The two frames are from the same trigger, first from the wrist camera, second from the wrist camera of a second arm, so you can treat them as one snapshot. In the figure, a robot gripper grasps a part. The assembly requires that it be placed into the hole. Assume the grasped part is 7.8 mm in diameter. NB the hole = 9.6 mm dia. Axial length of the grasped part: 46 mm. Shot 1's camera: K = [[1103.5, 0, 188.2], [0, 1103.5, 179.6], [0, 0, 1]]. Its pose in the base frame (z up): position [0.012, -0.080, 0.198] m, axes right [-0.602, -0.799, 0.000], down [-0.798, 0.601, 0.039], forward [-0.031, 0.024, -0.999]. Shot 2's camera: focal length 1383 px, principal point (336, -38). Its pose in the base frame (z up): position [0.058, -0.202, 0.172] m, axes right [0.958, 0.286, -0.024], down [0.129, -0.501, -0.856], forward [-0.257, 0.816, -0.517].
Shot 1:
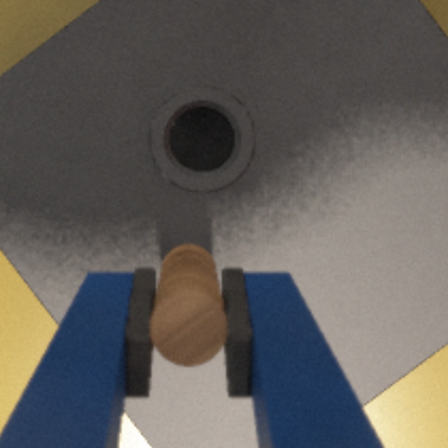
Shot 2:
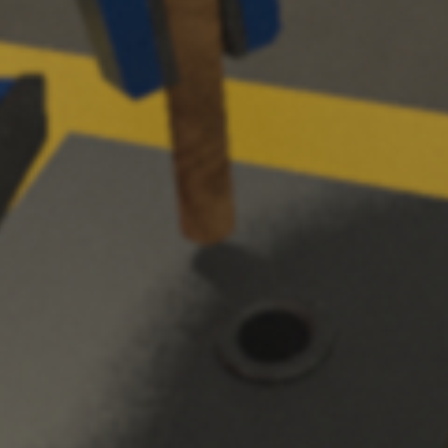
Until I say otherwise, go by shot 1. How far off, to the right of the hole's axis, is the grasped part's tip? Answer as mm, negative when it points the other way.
-2.0
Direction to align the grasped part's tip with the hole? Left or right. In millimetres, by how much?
2.0 mm right
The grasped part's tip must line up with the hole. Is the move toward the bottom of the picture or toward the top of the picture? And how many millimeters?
18.8 mm up
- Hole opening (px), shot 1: (202, 139)
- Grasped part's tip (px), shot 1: (188, 271)
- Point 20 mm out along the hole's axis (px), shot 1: (204, 139)
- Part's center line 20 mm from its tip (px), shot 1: (188, 291)
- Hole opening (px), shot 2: (272, 330)
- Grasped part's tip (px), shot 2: (207, 224)
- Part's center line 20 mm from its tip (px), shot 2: (196, 110)
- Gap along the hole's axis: 3.9 mm
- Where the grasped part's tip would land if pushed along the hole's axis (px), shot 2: (209, 245)
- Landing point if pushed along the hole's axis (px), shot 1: (188, 268)
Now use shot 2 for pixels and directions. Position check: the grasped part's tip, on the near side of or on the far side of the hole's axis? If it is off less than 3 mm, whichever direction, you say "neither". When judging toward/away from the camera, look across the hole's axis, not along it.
Far side
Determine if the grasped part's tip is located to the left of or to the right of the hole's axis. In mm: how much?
7.6 mm left
